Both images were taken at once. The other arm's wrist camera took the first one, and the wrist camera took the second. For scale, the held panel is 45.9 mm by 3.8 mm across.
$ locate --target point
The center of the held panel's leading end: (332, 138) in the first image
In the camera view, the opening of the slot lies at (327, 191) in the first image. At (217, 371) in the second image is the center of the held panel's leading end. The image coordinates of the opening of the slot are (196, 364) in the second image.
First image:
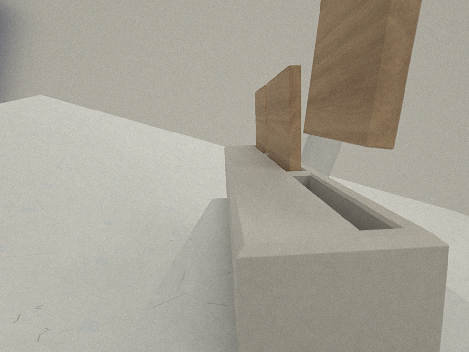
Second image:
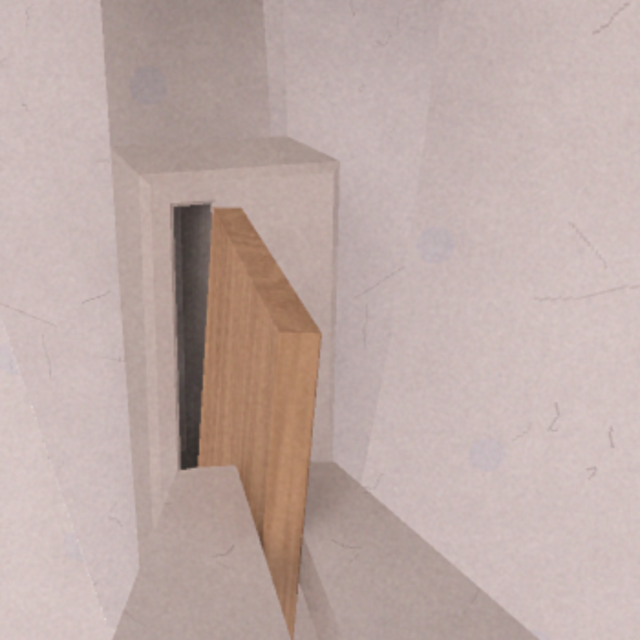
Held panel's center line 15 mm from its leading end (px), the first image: (343, 64)
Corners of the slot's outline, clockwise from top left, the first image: (291, 174), (309, 173), (398, 227), (361, 228)
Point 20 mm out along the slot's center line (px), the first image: (328, 101)
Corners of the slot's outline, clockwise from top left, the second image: (174, 207), (212, 204), (217, 505), (182, 509)
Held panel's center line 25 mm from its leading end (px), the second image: (240, 442)
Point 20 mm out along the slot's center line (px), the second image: (231, 412)
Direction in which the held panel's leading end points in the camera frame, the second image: [-0.07, -0.35, 0.94]
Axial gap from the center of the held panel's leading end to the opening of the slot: 12 mm
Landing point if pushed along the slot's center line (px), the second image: (196, 343)
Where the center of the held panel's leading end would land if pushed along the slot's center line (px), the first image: (331, 195)
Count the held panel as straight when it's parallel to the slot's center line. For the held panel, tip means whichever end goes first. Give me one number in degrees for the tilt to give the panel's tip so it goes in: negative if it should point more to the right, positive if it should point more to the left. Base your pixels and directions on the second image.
+7.8°
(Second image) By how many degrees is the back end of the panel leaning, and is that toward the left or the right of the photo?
7.8°, toward the left.
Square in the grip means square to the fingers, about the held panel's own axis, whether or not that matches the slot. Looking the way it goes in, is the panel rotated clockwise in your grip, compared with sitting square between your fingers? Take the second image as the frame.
Yes
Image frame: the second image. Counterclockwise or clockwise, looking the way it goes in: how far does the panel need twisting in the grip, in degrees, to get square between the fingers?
counterclockwise, 4.2 degrees
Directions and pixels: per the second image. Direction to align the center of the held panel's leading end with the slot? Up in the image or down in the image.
Down
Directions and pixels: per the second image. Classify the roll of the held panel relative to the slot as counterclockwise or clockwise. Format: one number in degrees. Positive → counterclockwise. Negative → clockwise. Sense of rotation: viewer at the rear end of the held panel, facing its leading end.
-4.2
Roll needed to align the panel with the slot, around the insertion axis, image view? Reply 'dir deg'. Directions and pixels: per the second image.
ccw 4.2
